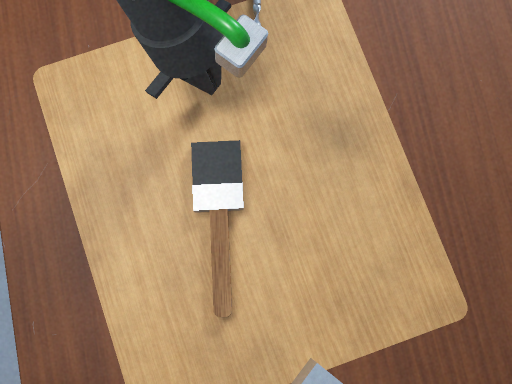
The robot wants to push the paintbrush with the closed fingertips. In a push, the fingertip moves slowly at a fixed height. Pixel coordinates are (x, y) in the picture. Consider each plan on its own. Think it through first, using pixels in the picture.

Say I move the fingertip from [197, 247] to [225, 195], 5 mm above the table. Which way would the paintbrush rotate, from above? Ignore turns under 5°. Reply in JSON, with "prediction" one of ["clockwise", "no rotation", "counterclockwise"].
Center of mass: [218, 208]
Looking along the push, its line passes 1 mm left of the center of mass.
That leaves almost no lever to turn it.
Answer: {"prediction": "no rotation"}

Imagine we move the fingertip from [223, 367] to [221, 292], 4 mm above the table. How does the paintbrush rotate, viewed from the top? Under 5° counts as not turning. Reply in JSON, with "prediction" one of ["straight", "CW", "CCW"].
Center of mass: [218, 208]
Looking along the push, its line passes 1 mm right of the center of mass.
That leaves almost no lever to turn it.
Answer: {"prediction": "straight"}

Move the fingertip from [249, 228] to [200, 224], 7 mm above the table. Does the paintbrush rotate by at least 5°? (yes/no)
Center of mass: [218, 208]
Looking along the push, its line passes 18 mm left of the center of mass.
Pushing on the left turns it clockwise.
Answer: yes
